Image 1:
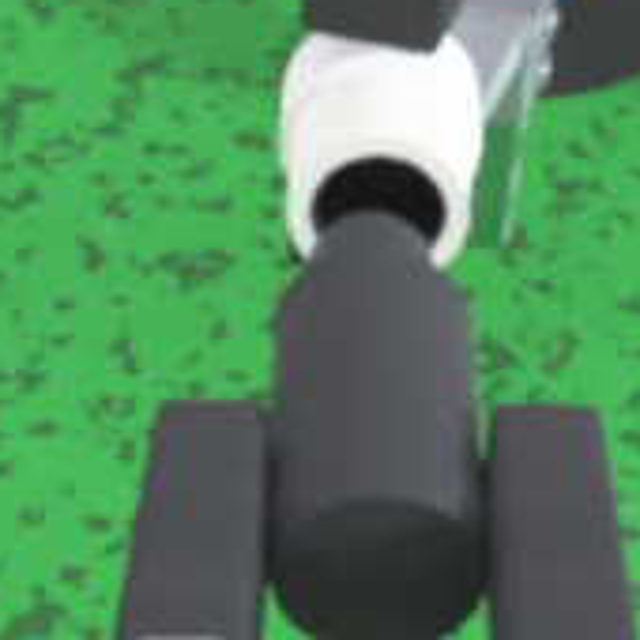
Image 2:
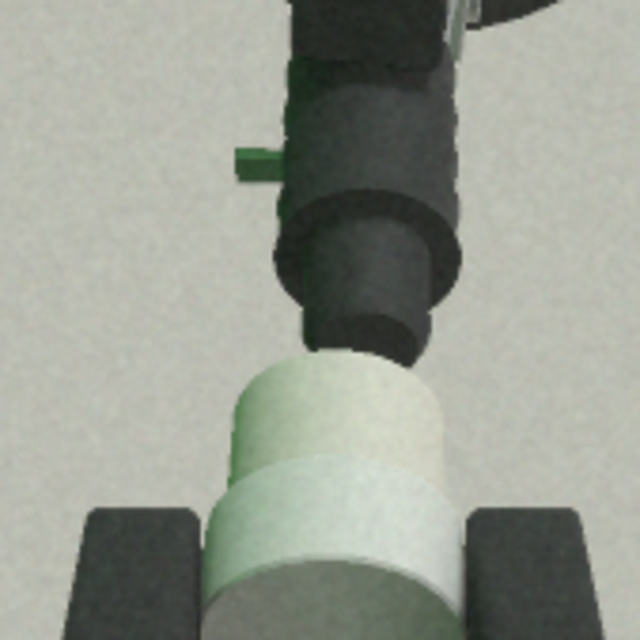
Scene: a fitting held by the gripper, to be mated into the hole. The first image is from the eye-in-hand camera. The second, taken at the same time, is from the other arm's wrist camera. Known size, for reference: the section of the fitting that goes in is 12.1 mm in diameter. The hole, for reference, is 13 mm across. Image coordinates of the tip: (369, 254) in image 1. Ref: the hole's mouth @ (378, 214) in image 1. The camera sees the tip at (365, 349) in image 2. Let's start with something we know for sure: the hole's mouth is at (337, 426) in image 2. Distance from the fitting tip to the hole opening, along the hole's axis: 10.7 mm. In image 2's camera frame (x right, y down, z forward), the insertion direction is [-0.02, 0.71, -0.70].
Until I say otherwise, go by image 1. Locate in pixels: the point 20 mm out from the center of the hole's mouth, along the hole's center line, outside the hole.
(376, 332)
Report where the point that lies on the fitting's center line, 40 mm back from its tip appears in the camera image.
(378, 543)
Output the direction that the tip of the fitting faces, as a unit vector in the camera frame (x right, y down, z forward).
[-0.02, -0.57, 0.82]
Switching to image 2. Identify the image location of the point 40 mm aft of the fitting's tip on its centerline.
(370, 83)
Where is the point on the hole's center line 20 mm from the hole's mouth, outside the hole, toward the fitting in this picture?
(342, 275)
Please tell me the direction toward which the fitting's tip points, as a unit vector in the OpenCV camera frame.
[-0.03, 0.73, -0.68]
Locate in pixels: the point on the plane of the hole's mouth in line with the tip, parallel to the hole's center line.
(364, 433)
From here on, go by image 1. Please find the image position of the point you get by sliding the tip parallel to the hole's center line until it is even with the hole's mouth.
(371, 194)
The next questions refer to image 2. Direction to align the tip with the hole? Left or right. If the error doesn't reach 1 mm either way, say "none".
left
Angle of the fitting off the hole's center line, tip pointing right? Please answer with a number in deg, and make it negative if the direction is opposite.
0
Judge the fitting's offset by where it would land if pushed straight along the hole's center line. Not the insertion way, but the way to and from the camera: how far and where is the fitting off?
0.9 mm too far from the camera
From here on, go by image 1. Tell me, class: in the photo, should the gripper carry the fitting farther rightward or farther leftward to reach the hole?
It should carry it farther rightward.
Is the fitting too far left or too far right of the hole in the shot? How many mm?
Left, 0.8 mm
